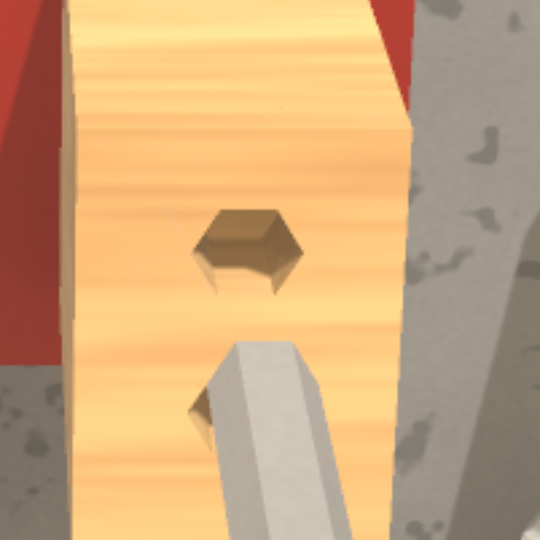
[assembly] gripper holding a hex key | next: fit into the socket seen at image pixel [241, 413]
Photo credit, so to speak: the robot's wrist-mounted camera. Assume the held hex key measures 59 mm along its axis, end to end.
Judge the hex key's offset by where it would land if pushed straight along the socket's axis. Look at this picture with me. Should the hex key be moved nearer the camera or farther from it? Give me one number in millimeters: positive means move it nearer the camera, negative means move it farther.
-11.0 mm
